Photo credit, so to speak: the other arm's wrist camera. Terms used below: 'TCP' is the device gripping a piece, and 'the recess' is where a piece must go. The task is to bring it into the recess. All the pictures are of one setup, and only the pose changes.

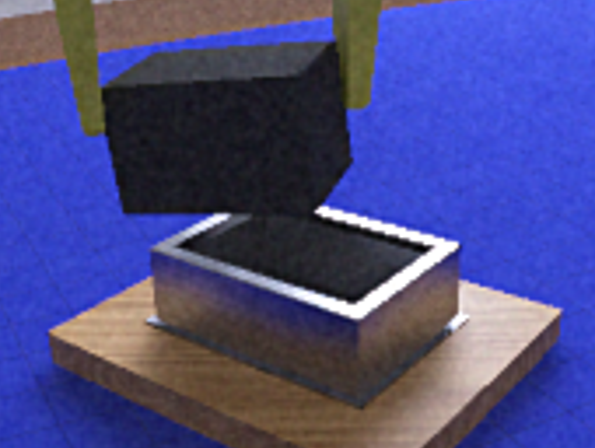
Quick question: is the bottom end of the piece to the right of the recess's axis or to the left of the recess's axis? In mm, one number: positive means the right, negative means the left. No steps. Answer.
-15.1
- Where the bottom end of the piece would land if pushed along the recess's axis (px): (242, 236)

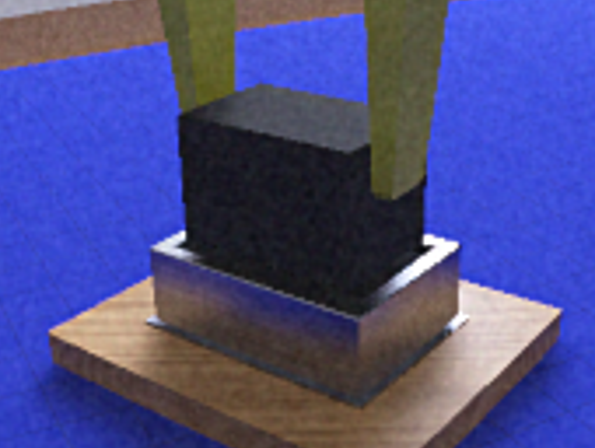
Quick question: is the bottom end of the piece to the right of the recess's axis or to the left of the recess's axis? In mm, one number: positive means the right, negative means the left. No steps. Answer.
0.0
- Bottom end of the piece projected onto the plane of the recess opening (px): (304, 246)

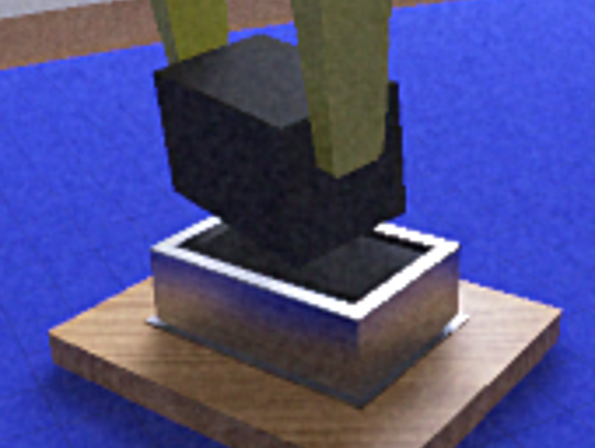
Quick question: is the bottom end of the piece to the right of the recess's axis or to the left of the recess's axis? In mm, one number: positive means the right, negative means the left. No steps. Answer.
-4.2
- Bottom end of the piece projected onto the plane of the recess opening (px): (287, 257)

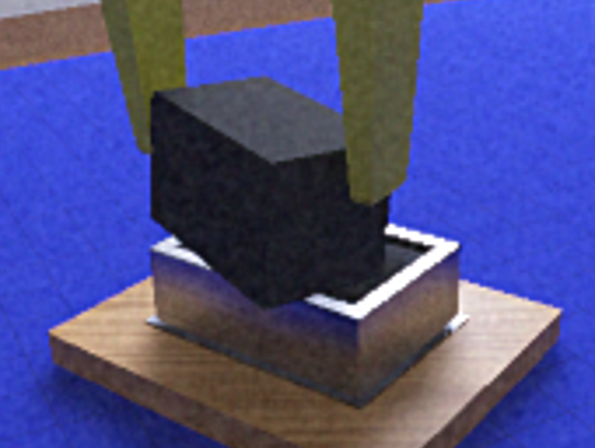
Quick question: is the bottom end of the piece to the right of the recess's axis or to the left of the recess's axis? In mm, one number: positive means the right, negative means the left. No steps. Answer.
-10.2
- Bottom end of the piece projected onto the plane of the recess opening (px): (262, 274)

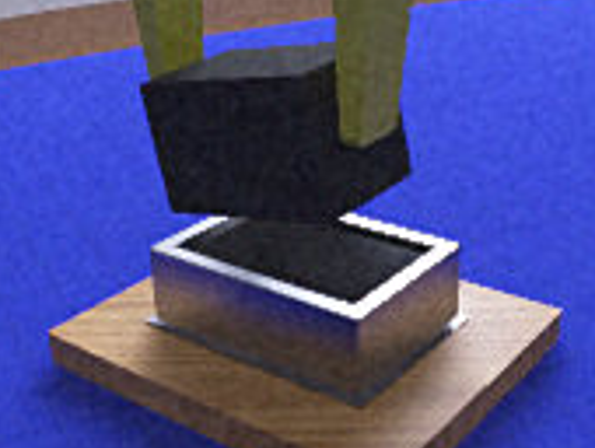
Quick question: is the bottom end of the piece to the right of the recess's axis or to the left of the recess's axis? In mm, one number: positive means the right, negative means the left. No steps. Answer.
-3.1
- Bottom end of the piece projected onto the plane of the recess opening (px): (291, 254)

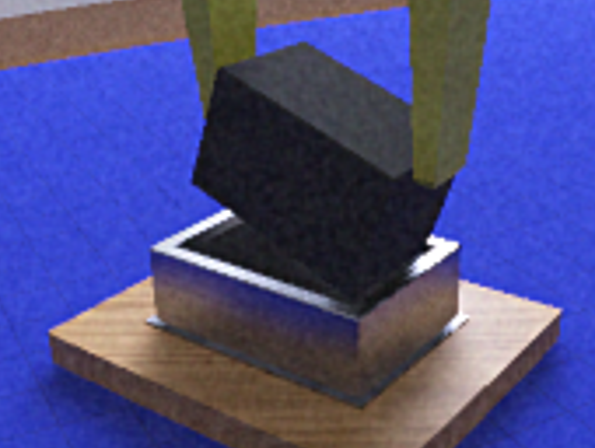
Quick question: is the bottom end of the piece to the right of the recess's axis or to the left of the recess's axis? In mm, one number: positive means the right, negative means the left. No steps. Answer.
+1.1
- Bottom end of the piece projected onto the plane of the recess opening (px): (309, 250)

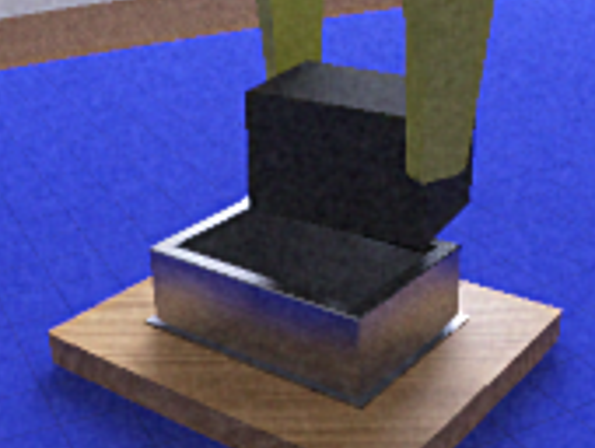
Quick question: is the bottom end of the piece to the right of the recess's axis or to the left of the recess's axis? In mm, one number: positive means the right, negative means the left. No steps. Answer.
+14.3
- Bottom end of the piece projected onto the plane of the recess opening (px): (360, 212)

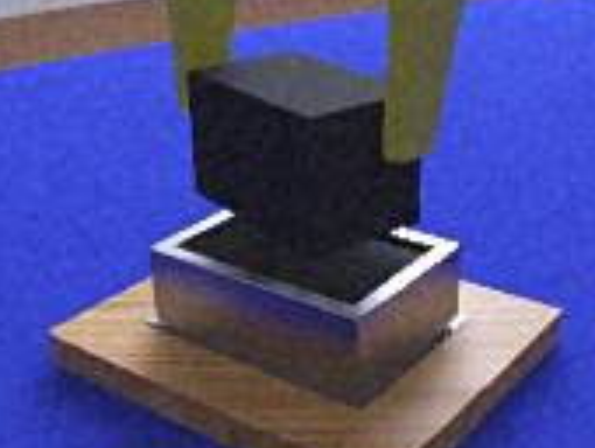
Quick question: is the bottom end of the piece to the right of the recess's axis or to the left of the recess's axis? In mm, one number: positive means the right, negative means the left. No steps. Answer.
0.0
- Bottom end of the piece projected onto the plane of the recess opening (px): (304, 241)
